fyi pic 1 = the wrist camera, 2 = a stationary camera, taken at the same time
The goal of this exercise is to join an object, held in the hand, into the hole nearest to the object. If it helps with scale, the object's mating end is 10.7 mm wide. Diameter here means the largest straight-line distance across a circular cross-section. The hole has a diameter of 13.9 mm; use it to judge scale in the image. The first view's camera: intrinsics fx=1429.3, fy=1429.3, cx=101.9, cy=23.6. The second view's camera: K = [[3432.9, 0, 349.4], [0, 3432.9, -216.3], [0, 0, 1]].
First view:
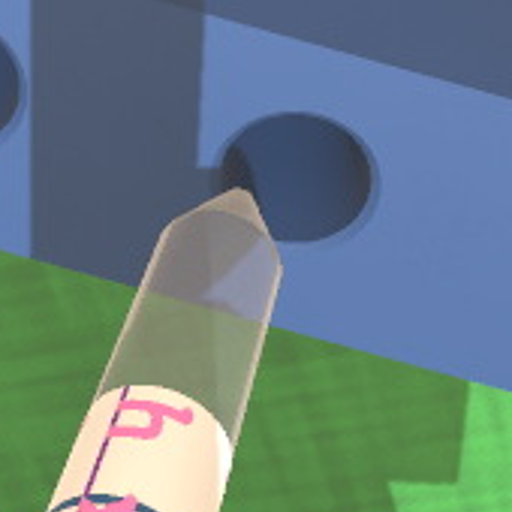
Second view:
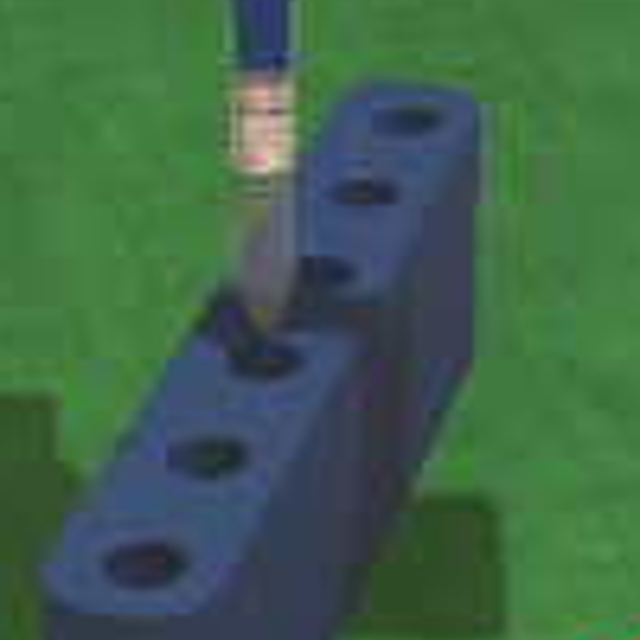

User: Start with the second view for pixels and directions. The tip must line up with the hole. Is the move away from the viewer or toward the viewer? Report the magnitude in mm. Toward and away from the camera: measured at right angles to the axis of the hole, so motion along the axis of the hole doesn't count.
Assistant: Toward, 4.9 mm
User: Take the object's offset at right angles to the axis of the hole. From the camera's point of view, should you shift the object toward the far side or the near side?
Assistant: The near side
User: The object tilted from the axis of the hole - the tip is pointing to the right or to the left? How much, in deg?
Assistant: 0.0°
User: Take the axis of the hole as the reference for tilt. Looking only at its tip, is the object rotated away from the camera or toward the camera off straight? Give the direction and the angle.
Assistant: Toward the camera, 8.7°
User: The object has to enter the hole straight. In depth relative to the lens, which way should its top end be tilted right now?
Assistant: Toward the lens
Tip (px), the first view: (239, 201)
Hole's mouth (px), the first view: (294, 185)
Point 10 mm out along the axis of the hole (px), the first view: (295, 249)
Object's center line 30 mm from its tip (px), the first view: (162, 428)
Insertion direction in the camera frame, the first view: [0.12, -0.44, 0.89]
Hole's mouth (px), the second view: (263, 357)
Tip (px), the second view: (264, 328)
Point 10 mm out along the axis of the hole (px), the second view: (263, 309)
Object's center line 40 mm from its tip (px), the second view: (263, 118)
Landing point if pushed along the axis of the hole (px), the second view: (264, 343)
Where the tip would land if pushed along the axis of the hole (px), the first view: (240, 182)
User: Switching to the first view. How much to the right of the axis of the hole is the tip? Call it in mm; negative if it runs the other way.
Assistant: -4.9
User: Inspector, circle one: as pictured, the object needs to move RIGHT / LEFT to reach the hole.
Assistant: Right
